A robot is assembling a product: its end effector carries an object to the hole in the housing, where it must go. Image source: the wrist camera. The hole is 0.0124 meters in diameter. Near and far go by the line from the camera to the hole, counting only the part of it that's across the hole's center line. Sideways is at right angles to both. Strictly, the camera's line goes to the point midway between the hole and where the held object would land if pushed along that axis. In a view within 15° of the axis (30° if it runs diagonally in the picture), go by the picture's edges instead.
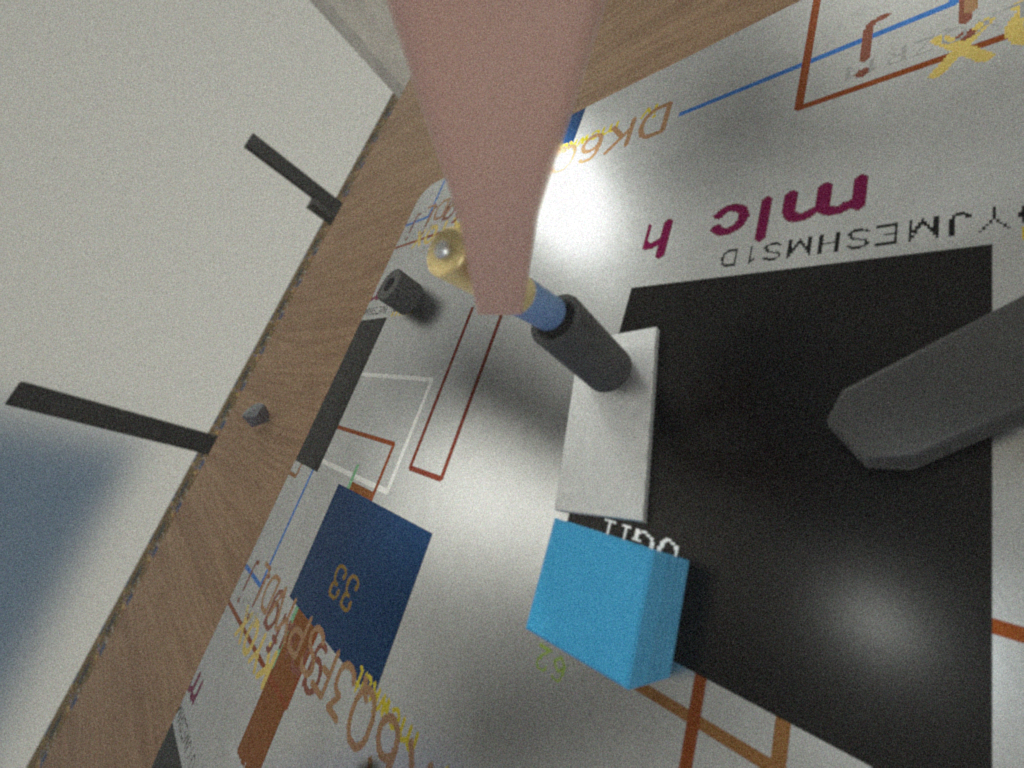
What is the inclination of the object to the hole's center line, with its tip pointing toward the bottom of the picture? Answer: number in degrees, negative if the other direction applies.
-7
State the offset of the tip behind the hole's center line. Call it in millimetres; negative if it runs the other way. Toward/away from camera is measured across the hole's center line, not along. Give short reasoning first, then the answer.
Tip at (549, 313), hole at (555, 319)
Gap along the axis ≈ 1.6 mm
Pushed straight in, it lands at (552, 316)
Its miss has a component of 4.4 px away from the viewer
Scale that way ≈ 2.29 px/mm
Offset = 4.4 / 2.29 = 1.9 mm
Answer: 1.9
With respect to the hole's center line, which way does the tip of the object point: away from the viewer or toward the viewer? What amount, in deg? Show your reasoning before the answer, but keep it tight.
If it were straight, the object would be seen about 49° from end-on
It's seen about 33° from end-on
Its back end leans 49 - 33 = 16° toward the viewer, so its tip points away from the viewer
Answer: away, 16°
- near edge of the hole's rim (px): (565, 329)
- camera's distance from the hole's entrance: 11.7 cm
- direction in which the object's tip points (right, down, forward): [0.55, 0.13, 0.82]
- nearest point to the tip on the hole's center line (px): (552, 316)
